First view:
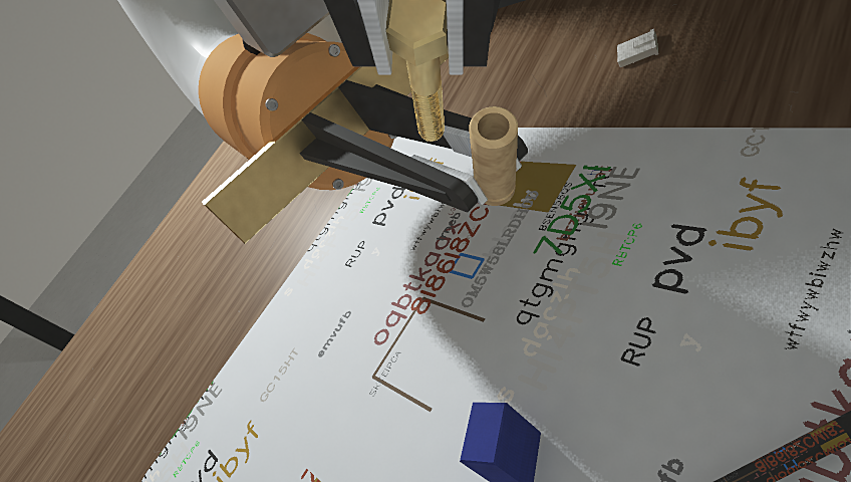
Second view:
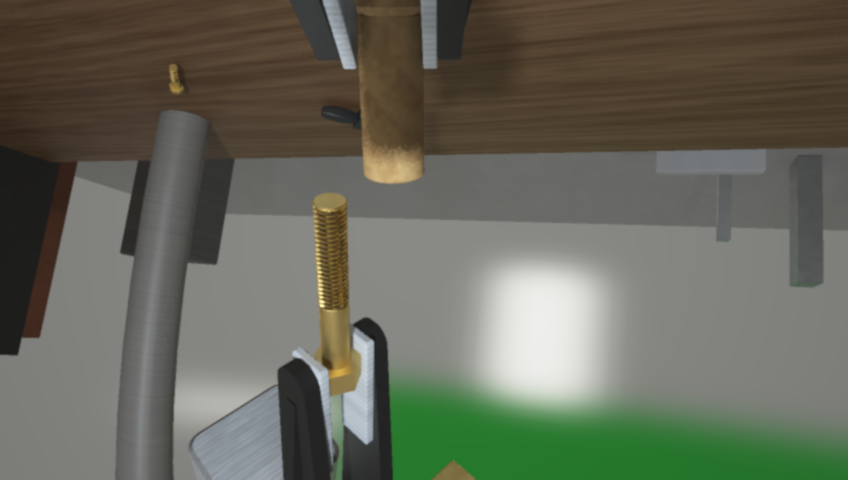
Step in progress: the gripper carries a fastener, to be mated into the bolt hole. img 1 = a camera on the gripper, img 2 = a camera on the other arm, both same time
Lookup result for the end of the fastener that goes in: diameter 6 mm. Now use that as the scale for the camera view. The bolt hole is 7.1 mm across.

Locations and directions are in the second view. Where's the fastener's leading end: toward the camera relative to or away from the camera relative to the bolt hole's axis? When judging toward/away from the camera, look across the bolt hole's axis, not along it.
toward

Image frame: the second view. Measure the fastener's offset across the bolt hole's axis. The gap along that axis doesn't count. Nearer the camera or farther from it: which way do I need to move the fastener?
Farther from it.

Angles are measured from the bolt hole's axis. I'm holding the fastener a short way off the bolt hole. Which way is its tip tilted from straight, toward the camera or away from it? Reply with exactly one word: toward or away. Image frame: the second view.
toward

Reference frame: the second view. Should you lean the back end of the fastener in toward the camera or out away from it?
toward

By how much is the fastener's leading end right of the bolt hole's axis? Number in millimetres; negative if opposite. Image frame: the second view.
-11.5

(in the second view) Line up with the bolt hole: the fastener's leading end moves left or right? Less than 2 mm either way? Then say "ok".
right

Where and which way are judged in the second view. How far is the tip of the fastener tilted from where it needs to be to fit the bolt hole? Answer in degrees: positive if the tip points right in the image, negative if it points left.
+2.3°

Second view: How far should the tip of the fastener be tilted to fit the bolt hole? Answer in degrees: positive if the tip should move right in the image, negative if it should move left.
-2.3°

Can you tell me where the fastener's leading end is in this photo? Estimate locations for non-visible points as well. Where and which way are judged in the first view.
[431, 129]

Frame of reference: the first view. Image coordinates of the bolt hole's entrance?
[493, 126]

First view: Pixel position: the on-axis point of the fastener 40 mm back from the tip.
[418, 26]

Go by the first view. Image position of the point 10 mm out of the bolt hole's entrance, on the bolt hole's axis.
[492, 100]

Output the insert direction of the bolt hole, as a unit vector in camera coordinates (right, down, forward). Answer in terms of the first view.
[0.13, 0.36, 0.92]

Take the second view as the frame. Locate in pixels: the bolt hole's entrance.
[394, 174]

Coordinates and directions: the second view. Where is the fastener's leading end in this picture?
[329, 200]

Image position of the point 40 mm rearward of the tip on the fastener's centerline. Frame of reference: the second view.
[336, 368]

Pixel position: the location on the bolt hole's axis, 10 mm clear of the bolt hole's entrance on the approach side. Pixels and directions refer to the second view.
[395, 224]

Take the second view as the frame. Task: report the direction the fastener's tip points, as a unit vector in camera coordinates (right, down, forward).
[0.05, -0.84, -0.55]

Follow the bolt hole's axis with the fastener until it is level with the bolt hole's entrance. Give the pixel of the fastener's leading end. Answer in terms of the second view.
[329, 191]

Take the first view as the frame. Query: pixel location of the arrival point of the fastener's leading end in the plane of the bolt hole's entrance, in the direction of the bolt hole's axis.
[432, 133]
